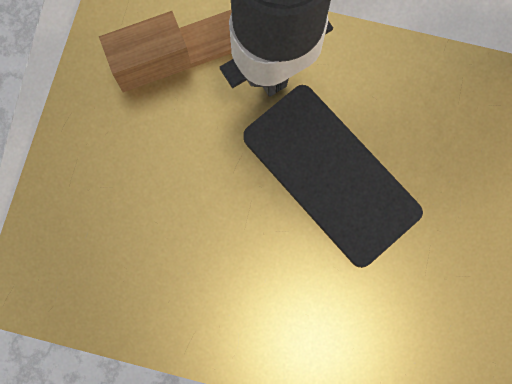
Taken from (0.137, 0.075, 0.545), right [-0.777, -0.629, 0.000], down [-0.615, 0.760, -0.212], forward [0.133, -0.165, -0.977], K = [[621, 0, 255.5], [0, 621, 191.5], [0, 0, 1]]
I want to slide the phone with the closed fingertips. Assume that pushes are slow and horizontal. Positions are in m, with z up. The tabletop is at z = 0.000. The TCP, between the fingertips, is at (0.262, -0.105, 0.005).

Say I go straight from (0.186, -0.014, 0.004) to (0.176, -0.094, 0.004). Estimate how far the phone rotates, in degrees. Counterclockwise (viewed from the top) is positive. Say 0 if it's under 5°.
-25
